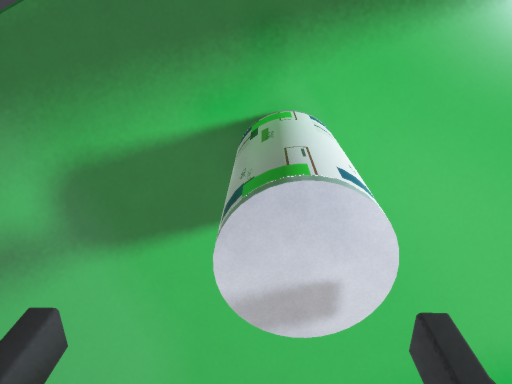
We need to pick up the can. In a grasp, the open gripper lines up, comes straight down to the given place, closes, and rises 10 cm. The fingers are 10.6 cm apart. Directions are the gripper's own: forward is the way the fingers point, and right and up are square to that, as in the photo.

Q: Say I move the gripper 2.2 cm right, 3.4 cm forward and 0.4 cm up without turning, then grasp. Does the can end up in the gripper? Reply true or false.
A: true

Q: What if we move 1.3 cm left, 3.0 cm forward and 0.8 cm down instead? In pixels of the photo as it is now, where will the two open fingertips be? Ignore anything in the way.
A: (74, 286) and (347, 290)

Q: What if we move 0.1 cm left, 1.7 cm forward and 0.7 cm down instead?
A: (89, 310) and (389, 314)
